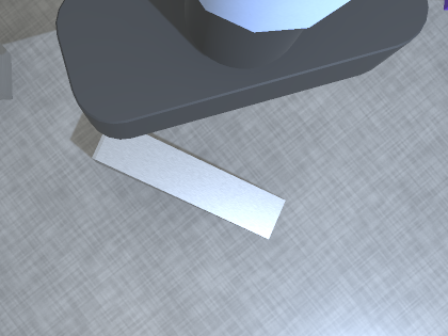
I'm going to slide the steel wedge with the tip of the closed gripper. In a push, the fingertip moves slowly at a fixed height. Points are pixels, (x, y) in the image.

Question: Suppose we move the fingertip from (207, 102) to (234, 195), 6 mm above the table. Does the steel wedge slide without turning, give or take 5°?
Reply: No
